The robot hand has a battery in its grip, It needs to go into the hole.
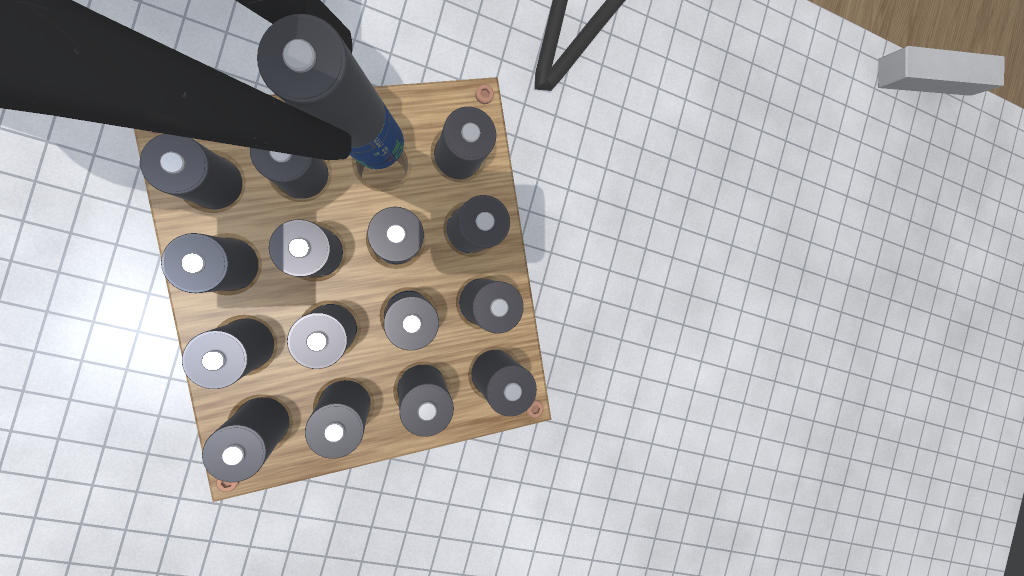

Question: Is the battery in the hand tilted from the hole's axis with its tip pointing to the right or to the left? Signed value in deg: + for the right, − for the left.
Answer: 11
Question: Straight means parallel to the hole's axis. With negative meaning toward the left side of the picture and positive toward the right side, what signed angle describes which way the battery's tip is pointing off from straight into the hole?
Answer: +11°
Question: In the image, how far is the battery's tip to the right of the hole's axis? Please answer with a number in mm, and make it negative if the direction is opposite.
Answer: -0.9
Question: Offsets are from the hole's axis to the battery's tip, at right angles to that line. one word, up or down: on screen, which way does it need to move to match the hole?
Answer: down
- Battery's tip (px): (376, 142)
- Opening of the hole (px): (382, 162)
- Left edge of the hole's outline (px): (355, 161)
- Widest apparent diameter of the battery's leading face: 55 px
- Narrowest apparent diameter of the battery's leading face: 54 px
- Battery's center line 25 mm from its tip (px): (348, 110)
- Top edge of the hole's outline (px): (382, 136)
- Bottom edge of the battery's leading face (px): (377, 169)
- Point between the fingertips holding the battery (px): (340, 97)
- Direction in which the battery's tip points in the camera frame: [-0.03, -0.03, 1.00]
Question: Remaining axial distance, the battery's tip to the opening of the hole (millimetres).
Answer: Hard to tell from nearly end-on: probably 7 to 23 mm. A side view would settle it.
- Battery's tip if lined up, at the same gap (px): (380, 146)
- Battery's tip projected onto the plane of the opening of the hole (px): (379, 158)
